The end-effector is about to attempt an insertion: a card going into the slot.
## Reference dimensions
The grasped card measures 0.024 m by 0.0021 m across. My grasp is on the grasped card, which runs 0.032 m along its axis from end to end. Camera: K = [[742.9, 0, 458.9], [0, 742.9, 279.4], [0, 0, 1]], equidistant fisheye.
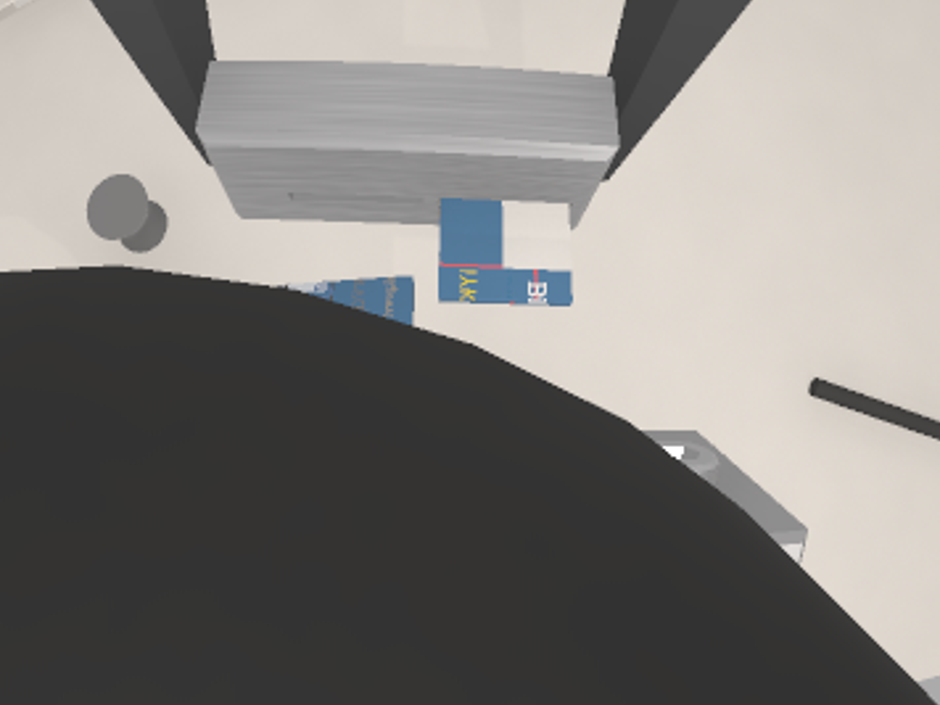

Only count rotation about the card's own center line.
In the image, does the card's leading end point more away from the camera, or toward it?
Away
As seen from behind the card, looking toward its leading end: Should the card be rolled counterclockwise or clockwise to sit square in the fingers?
Clockwise
